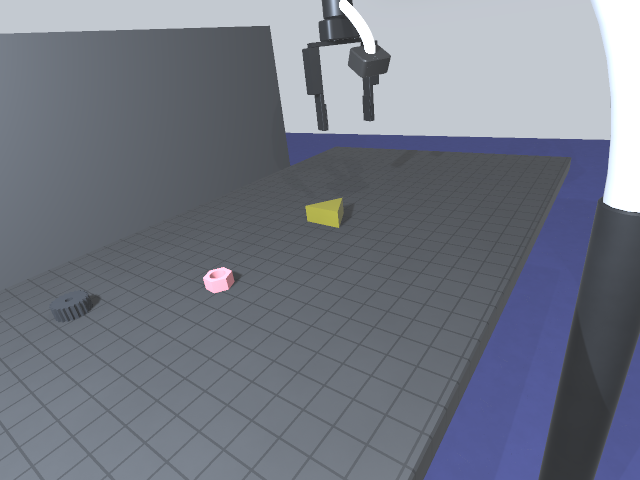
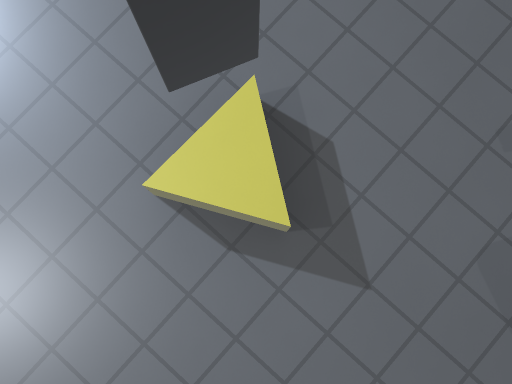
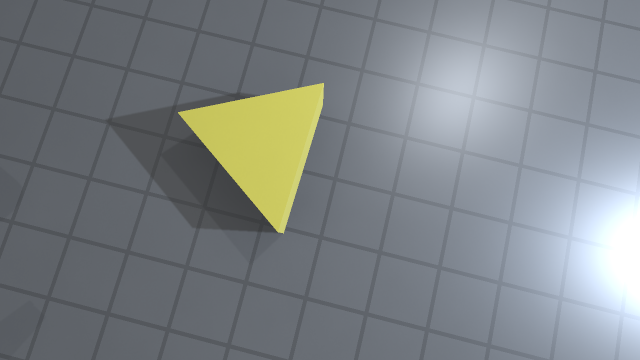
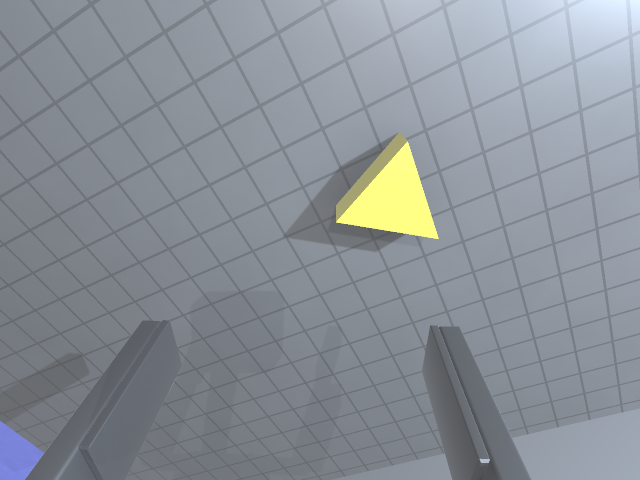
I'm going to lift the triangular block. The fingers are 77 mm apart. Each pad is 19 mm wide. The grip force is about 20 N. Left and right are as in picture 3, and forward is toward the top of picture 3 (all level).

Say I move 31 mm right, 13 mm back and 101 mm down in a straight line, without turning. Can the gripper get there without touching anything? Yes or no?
Yes
